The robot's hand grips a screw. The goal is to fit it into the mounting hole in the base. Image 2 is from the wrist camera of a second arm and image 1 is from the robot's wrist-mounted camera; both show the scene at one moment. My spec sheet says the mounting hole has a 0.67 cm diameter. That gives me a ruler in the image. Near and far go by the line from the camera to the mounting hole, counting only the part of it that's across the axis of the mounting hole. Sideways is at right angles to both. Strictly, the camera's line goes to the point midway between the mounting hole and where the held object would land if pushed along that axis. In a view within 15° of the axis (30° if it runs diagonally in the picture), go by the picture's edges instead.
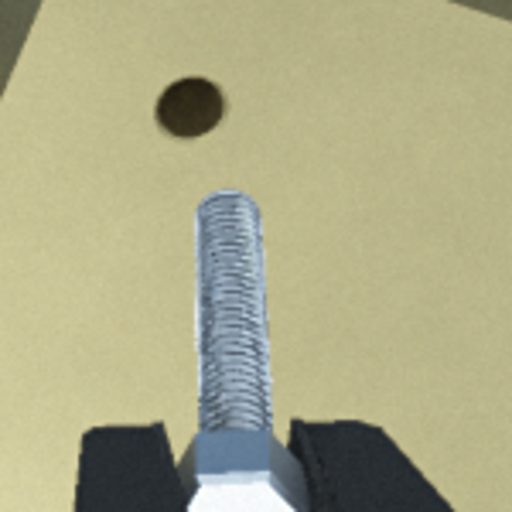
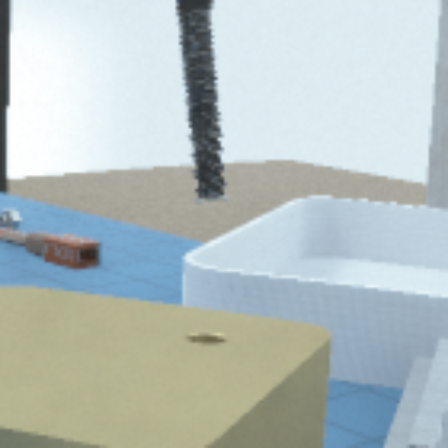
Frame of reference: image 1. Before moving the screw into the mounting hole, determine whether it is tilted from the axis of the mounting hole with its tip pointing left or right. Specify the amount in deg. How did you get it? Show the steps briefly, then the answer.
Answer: Tip at (228,214)
30 mm back along its center line: (236,427)
If it were straight, that would be at (304,384)
The difference has a component of 80.8 px left
At about 12.86 px/mm, that's 80.8 / 12.86 = 6.3 mm
Its rear end leans asin(6.3 / 30) = 12° that way, so its tip points right
=> Right, 12°
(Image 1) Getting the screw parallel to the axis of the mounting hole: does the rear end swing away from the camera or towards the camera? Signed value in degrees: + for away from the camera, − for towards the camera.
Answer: -3
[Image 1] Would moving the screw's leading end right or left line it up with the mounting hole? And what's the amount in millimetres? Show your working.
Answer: Tip at (228,214), mounting hole at (191,110)
Gap along the axis ≈ 23.4 mm
Pushed straight in, it lands at (181,111)
Its miss has a component of 9.9 px left
Scale that way ≈ 10.08 px/mm
Offset = 9.9 / 10.08 = 1.0 mm
=> Right, 1.0 mm
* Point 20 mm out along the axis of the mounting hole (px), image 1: (231,196)
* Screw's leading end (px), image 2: (211,201)
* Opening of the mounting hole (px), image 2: (206,337)
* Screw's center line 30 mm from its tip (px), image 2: (195,25)
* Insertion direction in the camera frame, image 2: [-0.05, 0.94, 0.34]
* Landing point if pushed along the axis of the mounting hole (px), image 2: (206,335)
